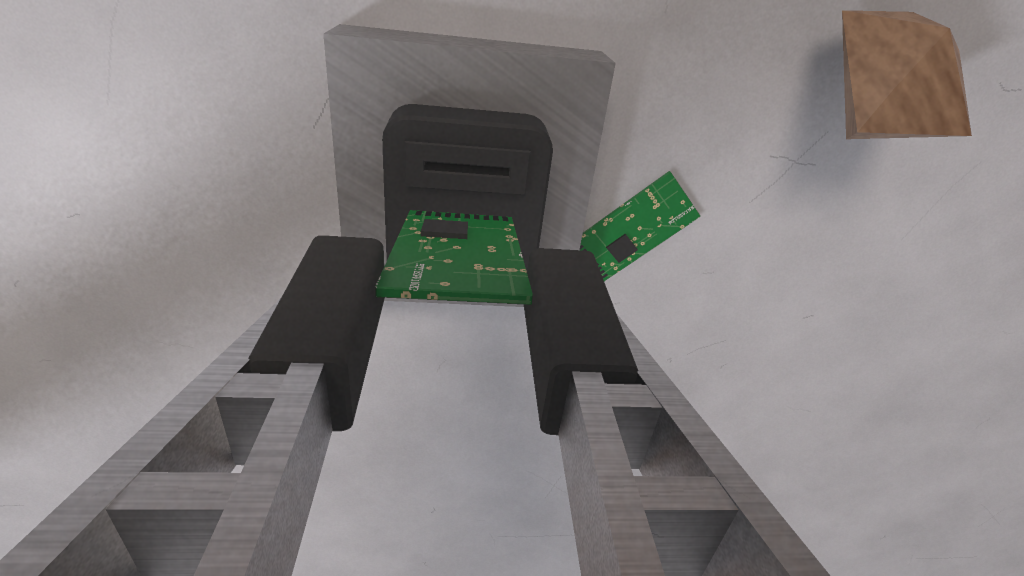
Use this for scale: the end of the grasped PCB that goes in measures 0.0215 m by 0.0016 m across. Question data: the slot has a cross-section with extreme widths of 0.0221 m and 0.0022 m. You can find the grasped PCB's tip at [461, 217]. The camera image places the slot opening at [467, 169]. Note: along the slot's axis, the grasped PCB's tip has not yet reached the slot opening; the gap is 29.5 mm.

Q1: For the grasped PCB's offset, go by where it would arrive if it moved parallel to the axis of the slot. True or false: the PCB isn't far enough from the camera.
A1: True
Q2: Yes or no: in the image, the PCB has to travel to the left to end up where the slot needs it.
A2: No
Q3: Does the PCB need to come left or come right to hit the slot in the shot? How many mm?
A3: Right, 1.0 mm
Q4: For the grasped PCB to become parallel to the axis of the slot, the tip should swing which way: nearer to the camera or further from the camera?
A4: Nearer
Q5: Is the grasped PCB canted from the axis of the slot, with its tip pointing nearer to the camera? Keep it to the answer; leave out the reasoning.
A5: No
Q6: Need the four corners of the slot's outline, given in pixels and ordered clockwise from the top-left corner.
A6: [424, 162], [509, 168], [508, 176], [424, 170]
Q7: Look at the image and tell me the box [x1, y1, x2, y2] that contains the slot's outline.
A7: [424, 162, 509, 176]
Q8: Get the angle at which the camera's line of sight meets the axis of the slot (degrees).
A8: 21 degrees
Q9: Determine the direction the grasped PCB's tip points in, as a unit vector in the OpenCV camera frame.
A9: [-0.08, -0.37, 0.93]
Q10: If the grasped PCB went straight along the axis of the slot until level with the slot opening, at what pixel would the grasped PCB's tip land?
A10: [463, 167]
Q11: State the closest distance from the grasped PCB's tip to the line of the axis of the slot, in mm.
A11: 1.2 mm
